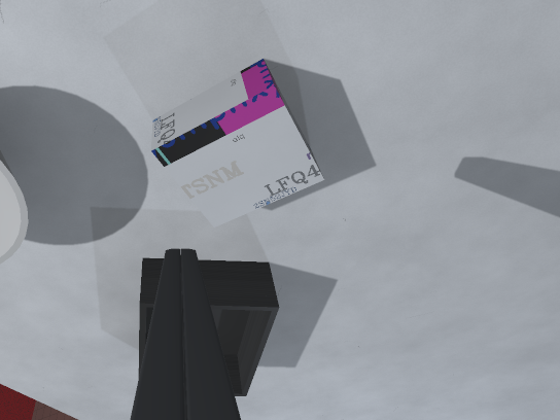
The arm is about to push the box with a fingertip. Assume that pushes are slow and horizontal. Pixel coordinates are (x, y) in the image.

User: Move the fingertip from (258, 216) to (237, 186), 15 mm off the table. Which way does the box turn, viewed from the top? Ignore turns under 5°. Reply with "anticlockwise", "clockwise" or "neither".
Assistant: clockwise
